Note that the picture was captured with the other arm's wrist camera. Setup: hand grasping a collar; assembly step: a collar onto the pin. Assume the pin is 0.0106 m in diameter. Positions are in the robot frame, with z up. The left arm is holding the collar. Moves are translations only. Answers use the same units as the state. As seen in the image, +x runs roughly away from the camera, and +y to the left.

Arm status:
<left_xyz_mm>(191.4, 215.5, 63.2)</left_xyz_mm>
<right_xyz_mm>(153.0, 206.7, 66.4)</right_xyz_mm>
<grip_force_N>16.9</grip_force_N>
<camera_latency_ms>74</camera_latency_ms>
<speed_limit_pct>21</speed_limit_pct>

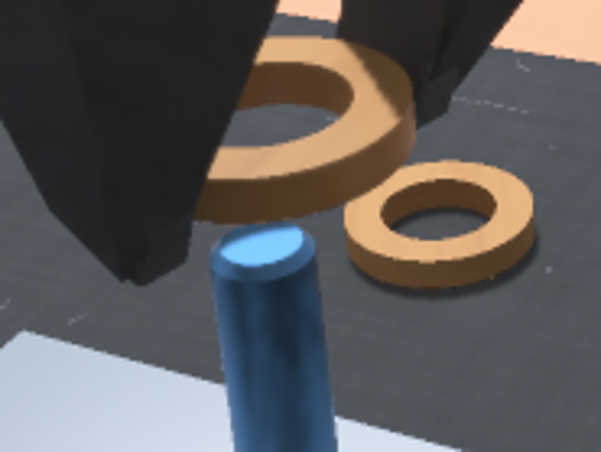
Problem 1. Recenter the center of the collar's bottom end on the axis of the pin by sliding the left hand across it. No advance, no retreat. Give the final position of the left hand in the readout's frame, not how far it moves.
(189.7, 217.0, 63.2)
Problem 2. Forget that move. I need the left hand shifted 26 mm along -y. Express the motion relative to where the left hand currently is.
(0.0, -26.0, 0.0)
